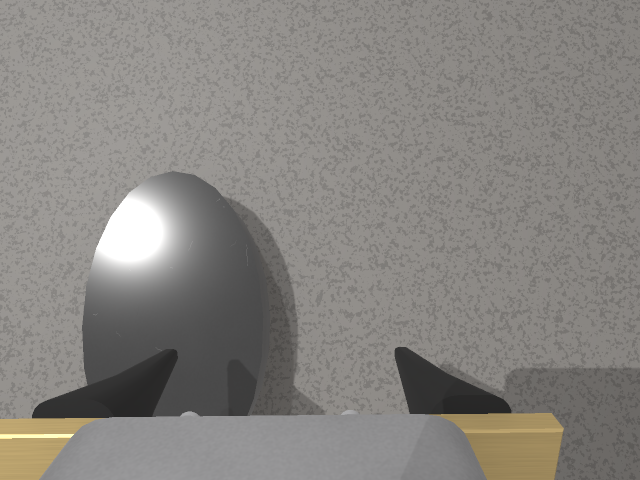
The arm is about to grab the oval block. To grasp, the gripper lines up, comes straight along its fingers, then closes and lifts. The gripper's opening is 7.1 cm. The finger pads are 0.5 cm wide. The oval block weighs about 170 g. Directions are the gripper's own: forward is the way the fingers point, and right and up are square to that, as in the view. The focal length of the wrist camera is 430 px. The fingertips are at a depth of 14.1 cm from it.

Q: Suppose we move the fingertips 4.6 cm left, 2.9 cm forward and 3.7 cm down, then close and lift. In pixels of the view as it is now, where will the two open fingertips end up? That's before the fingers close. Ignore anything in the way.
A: (96, 396) and (267, 395)

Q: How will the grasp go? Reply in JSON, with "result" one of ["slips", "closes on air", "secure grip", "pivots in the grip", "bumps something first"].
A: {"result": "secure grip"}
